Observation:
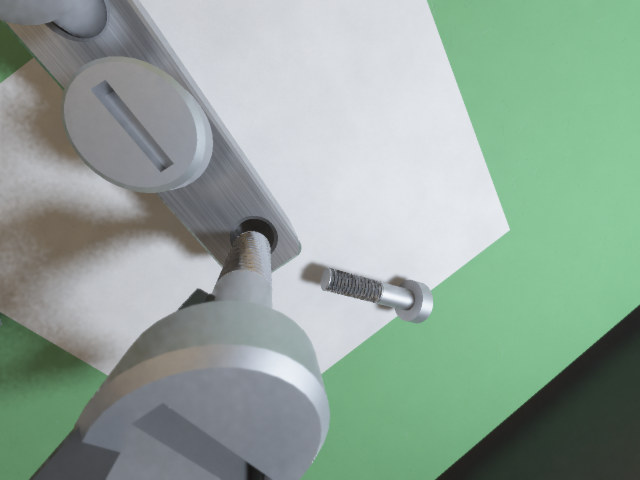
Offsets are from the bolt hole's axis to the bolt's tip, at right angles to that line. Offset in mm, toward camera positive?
-5 mm
